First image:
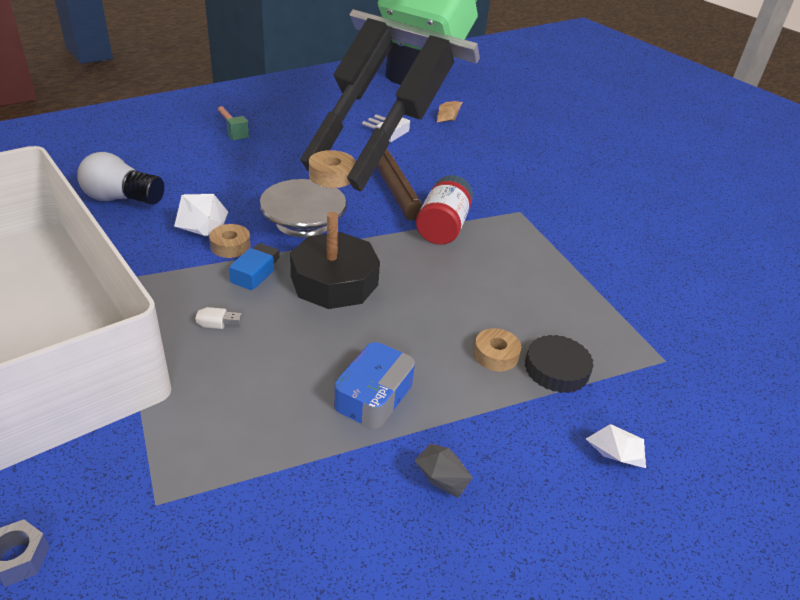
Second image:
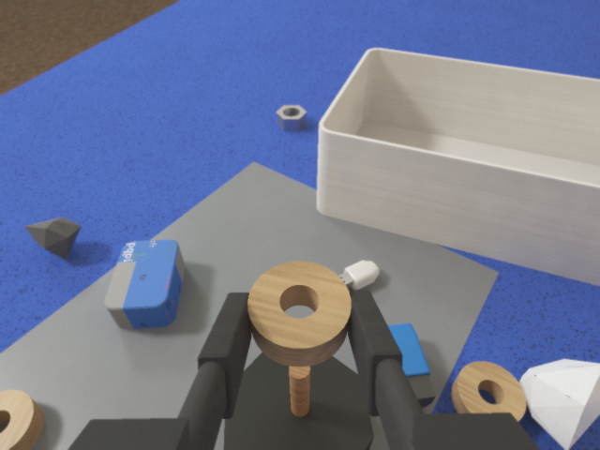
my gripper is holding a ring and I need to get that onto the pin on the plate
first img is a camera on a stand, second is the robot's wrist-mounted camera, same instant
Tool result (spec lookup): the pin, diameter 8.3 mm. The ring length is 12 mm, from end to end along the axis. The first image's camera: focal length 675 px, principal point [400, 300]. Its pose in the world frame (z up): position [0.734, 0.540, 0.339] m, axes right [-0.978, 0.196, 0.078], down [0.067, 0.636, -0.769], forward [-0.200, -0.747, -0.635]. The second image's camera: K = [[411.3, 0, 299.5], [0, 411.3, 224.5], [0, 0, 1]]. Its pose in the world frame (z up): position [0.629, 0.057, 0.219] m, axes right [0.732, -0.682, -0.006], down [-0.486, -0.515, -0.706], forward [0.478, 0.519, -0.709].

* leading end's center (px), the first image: [332, 176]
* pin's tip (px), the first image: [332, 214]
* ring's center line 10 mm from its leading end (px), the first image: [332, 163]
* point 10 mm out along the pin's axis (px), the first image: [332, 203]
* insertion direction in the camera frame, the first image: [-0.08, 0.77, 0.63]
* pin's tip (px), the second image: [299, 368]
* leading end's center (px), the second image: [299, 321]
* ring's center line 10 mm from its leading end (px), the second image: [299, 304]
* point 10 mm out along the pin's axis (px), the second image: [299, 356]
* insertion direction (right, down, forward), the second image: [0.01, 0.71, 0.71]
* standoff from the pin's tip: 33 mm
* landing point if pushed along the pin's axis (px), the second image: [300, 365]
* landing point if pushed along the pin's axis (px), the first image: [331, 215]
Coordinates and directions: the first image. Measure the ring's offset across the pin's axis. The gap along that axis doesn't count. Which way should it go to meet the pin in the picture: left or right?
Right
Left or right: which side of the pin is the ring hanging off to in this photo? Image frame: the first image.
left
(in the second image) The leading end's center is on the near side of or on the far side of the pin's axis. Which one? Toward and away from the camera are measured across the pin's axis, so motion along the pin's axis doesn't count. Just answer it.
far side
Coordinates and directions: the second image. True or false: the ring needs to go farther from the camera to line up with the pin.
False
